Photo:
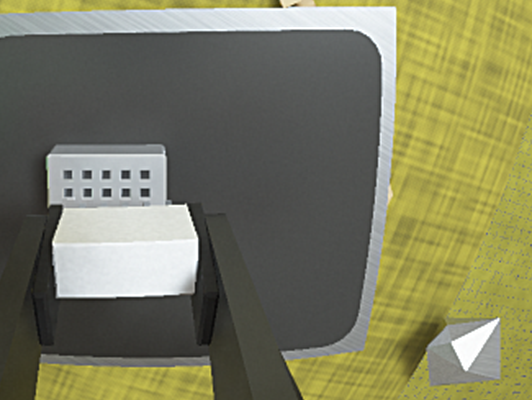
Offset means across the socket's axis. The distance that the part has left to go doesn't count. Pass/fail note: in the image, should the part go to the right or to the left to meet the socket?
To the left
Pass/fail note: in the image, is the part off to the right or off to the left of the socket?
Off to the right
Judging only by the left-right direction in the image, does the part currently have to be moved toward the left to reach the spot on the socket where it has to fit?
Yes
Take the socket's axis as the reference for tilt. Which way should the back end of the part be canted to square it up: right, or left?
It should be canted left.
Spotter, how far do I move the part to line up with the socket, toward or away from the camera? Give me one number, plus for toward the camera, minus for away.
+1.9 mm
